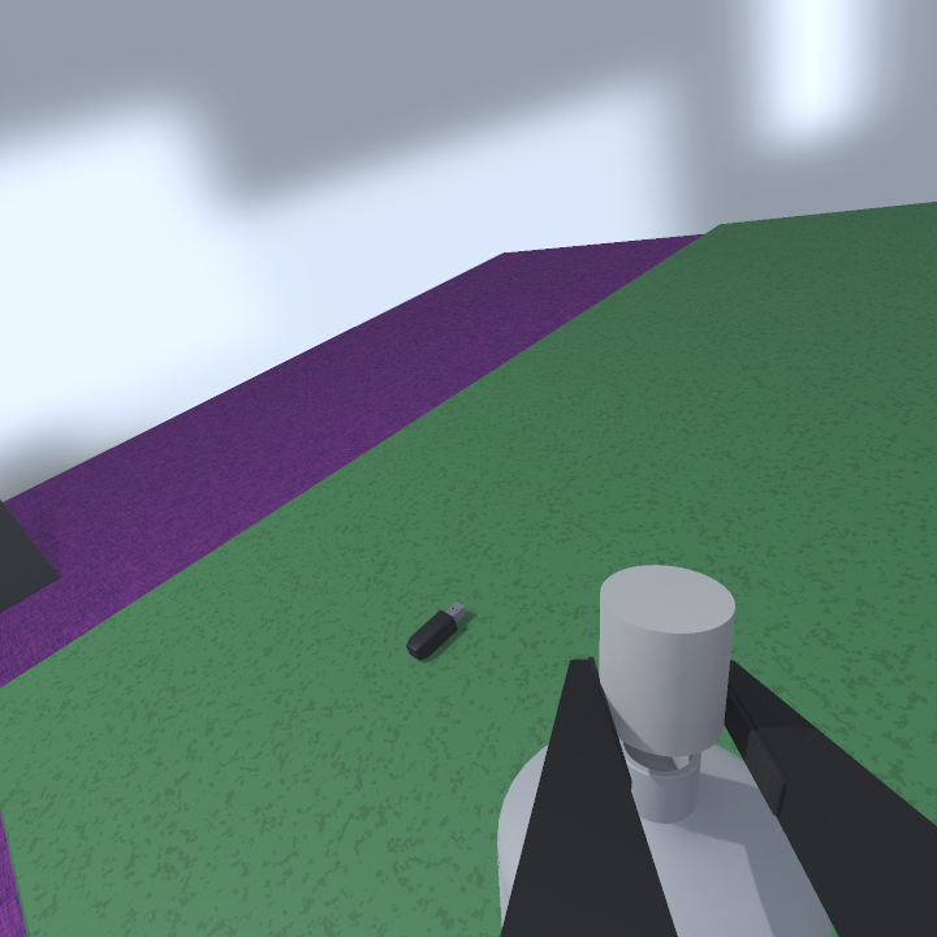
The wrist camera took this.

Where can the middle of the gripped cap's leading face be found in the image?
(659, 711)
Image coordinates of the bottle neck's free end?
(657, 744)
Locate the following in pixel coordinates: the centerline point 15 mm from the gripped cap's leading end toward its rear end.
(663, 640)
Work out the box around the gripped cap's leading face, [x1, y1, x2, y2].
[599, 673, 723, 757]
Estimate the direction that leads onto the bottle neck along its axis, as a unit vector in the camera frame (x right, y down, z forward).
[0.06, 0.94, 0.33]
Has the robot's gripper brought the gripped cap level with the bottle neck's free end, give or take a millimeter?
no
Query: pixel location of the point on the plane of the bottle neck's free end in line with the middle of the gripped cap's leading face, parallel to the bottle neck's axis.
(656, 770)
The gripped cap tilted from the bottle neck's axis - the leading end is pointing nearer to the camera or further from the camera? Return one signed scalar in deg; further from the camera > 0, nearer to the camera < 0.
0
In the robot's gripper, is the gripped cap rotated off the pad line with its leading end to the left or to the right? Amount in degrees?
4 deg right
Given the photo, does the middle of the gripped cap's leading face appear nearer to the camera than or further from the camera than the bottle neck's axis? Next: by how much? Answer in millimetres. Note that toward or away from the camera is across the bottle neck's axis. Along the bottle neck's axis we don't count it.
6.6 mm nearer
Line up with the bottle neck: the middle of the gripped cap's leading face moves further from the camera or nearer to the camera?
further
